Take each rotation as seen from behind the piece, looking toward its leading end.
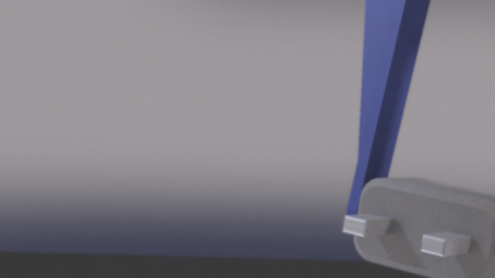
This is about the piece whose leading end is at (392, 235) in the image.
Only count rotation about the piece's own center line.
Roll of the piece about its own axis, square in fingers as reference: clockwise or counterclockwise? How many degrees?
6 degrees counterclockwise
